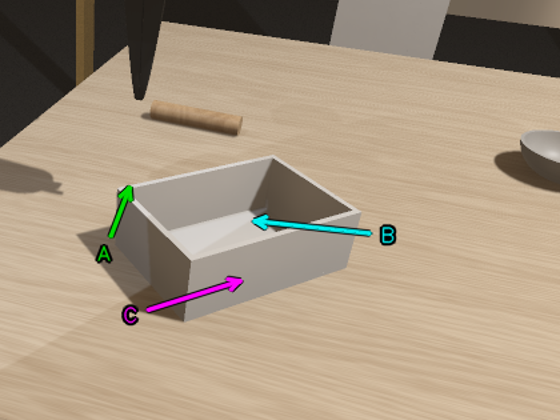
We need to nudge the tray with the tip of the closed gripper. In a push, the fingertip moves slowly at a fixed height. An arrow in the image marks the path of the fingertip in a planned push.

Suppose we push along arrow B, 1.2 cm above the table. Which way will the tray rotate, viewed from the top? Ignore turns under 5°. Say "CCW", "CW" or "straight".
CCW
